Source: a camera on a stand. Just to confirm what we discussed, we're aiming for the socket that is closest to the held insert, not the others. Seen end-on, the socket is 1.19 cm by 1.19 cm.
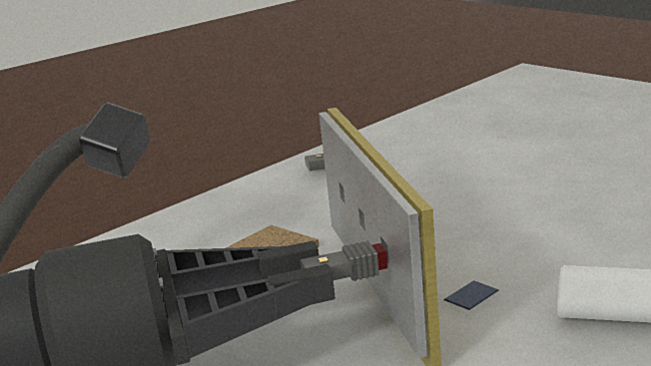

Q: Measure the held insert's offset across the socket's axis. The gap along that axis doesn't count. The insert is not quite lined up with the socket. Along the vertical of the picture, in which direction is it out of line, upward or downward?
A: Downward
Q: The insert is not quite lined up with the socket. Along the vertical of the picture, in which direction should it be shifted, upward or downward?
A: Upward
